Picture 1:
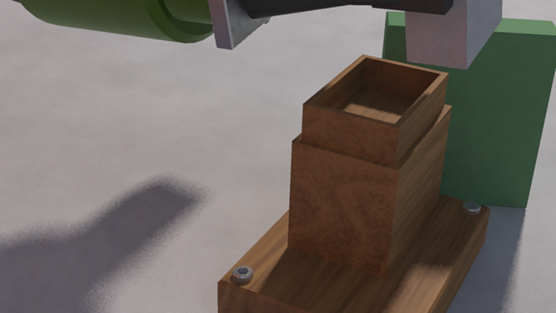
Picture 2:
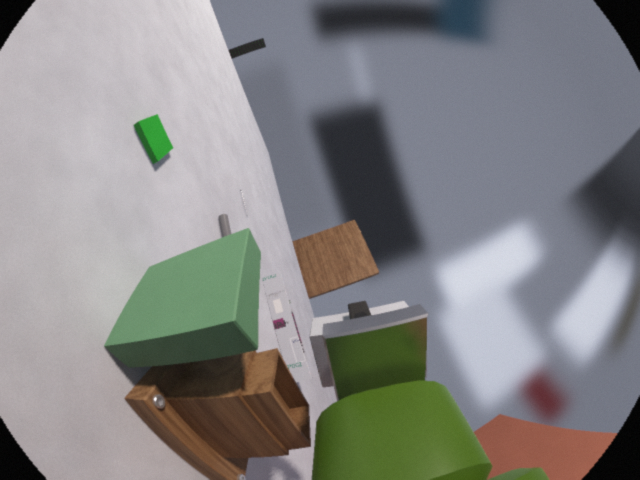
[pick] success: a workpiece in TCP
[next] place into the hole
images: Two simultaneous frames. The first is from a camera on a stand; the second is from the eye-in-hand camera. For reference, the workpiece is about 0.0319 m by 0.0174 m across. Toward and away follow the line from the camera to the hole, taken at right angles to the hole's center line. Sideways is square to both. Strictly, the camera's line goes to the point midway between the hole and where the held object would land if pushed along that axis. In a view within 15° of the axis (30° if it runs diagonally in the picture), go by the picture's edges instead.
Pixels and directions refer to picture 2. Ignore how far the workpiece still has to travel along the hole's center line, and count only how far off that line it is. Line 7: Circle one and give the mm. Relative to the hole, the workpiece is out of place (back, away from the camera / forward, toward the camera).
Back, away from the camera, 7.6 mm
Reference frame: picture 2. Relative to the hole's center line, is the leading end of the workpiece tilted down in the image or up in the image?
up
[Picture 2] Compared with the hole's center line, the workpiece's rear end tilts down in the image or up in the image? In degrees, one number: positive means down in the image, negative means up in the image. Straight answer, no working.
10
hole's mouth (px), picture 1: [379, 87]
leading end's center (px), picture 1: [455, 41]
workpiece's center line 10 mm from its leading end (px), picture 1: [455, 9]
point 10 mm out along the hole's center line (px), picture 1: [382, 56]
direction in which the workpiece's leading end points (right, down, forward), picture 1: [0.12, 0.83, 0.55]
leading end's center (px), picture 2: [317, 353]
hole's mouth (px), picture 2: [293, 399]
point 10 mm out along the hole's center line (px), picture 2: [314, 395]
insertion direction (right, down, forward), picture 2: [-0.94, 0.33, -0.01]
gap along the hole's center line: 15.4 mm
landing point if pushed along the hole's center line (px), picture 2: [287, 361]
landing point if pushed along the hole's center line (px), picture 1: [449, 89]
